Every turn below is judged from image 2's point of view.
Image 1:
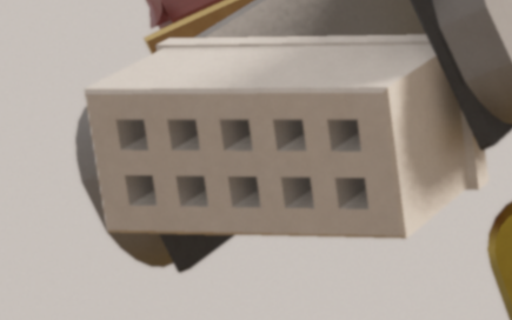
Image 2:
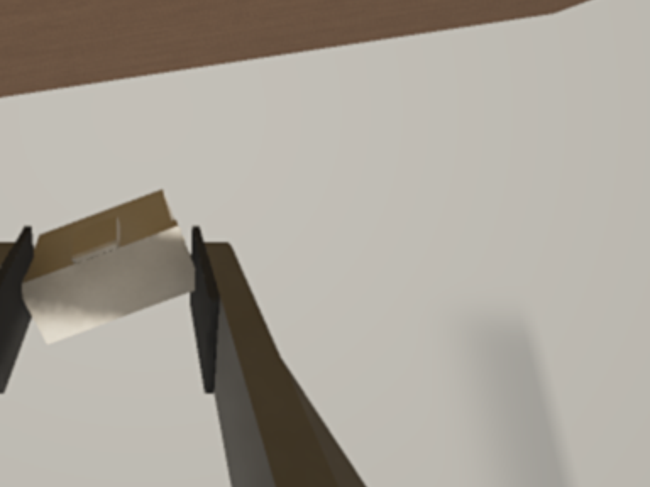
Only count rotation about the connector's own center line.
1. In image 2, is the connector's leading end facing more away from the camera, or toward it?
Away

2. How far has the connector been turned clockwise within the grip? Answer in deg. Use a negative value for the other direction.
-20
